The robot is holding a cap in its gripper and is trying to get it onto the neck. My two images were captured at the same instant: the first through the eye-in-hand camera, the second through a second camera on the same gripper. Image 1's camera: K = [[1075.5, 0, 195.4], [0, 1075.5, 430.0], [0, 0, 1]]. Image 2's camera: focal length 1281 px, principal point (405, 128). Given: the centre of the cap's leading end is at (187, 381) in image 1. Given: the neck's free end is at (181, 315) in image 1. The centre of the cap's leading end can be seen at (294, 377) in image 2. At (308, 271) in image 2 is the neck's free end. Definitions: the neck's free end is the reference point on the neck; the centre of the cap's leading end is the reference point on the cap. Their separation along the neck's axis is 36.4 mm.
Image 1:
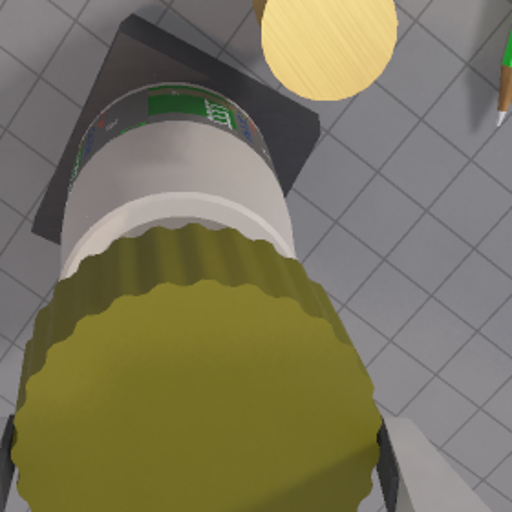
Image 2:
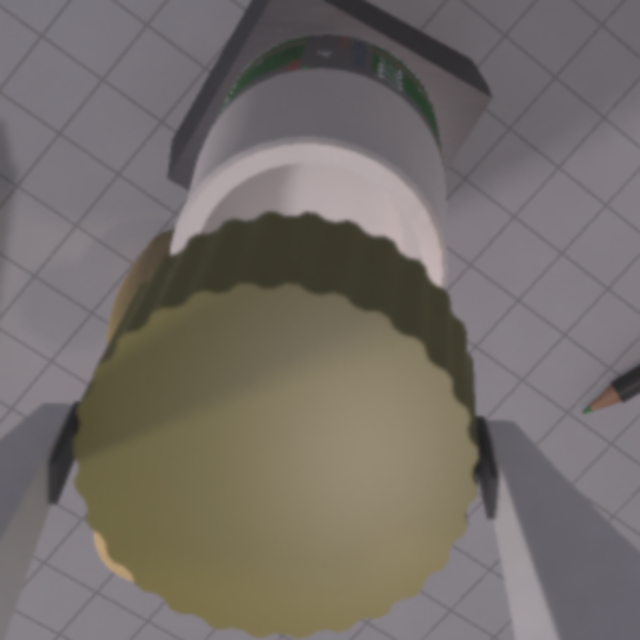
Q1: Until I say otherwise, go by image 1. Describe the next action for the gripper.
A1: Swing the cap's back end 2.3° to the left, pivoting on its leading end. Shift the cap 3.6 mm away from the viewer. Then guide it straight on.
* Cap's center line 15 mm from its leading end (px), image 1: (193, 420)
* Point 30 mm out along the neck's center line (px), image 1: (185, 382)
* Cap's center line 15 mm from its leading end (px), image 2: (283, 426)
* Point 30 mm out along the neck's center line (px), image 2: (298, 340)
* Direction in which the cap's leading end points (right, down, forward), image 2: [0.03, -0.31, 0.95]
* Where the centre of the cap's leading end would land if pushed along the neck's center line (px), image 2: (307, 289)
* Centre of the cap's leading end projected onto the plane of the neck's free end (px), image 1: (181, 299)
